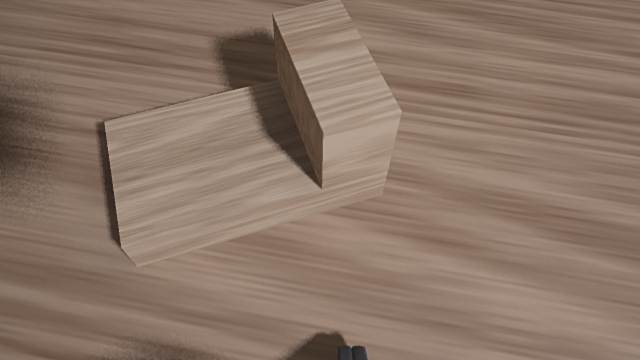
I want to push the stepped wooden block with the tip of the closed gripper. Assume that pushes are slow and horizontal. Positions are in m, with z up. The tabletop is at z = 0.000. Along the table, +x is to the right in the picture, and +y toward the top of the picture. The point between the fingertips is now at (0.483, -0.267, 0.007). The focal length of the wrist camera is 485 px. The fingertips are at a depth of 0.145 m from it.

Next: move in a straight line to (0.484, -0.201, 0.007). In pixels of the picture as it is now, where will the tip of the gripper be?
(347, 167)

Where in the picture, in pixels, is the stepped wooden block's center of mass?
(272, 137)

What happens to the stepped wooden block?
It slides, and turns counterclockwise by about 15° (seen from above).
